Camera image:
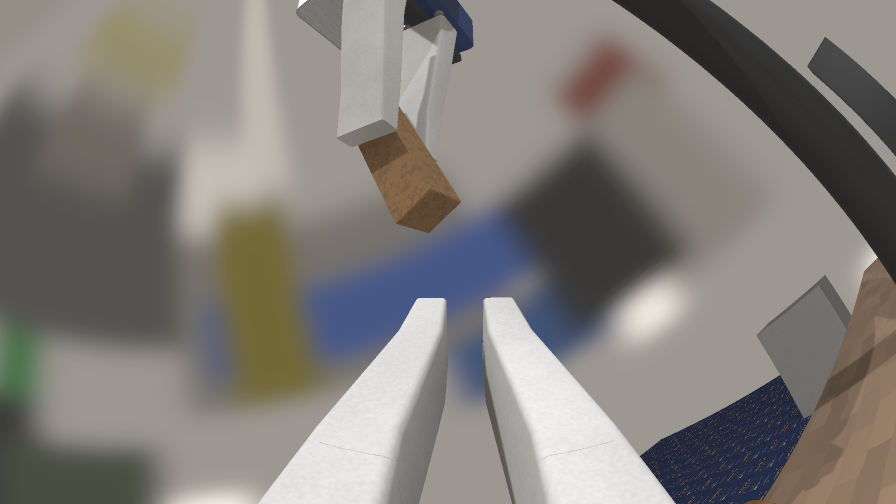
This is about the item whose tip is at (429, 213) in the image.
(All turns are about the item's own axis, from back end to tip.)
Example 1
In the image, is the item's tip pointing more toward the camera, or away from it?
Toward
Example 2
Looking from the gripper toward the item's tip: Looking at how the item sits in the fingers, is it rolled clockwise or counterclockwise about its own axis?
Clockwise
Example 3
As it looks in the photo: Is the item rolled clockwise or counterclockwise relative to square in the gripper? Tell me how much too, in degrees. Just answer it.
8 degrees counterclockwise
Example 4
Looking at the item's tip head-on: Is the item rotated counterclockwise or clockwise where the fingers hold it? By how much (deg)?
8 degrees counterclockwise
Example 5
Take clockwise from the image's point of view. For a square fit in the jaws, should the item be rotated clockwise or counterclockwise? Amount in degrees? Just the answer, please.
8 degrees clockwise
